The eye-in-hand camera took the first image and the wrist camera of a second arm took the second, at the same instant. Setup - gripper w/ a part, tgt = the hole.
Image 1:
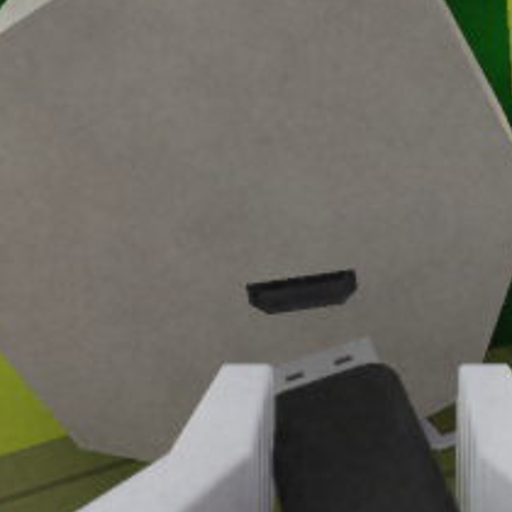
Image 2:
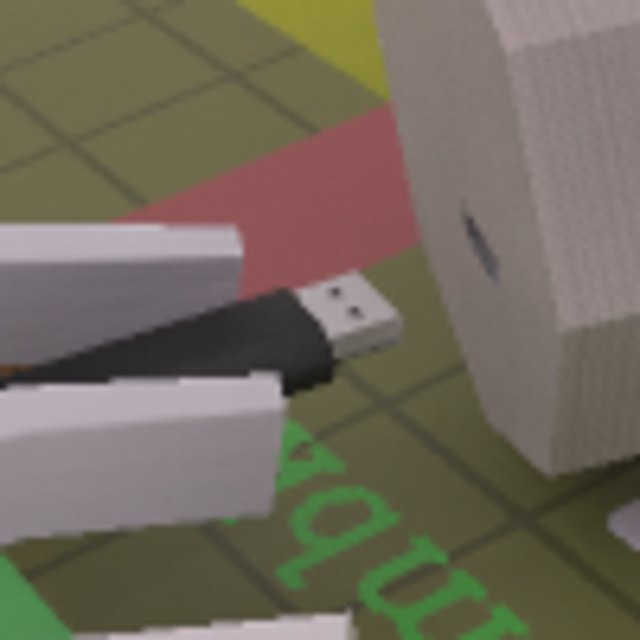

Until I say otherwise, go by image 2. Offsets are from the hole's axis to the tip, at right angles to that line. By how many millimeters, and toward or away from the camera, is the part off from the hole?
1 mm away from the camera.
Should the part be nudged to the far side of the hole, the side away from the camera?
No
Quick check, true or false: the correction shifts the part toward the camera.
True
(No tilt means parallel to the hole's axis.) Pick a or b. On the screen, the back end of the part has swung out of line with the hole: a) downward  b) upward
a
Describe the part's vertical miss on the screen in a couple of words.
Too far down
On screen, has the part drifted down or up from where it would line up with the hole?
Down
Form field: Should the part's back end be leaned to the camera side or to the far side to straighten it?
The back end should be leaned 7° to the far side.
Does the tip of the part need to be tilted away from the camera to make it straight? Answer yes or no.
no
